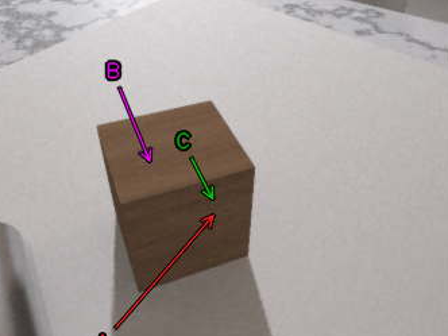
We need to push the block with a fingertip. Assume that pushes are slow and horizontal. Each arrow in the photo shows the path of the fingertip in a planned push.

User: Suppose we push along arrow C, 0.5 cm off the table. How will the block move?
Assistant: It slides, and turns clockwise by about 20° (seen from above).
